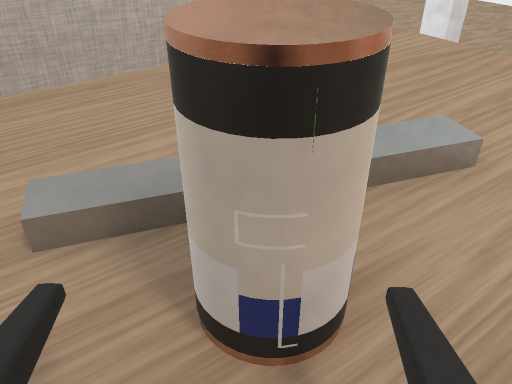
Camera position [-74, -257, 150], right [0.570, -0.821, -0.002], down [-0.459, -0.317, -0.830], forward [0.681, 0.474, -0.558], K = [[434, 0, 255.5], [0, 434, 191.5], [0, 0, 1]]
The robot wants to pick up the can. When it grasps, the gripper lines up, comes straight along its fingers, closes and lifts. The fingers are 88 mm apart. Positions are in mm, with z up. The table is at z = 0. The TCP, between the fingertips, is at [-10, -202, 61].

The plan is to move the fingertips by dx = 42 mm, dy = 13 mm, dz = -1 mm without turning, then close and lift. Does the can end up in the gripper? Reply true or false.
true
